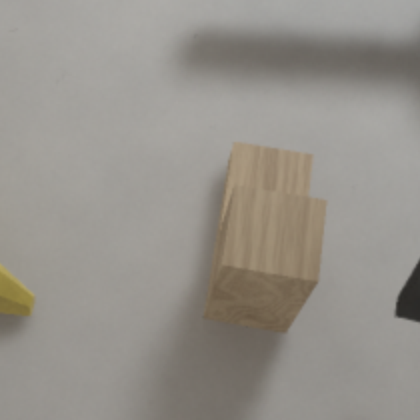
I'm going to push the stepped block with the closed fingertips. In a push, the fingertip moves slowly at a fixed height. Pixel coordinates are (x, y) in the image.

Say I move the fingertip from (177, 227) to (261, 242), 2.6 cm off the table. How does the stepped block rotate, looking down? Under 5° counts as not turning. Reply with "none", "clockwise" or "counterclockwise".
none

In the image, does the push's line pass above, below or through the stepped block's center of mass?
Through it

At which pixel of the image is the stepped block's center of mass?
(262, 244)
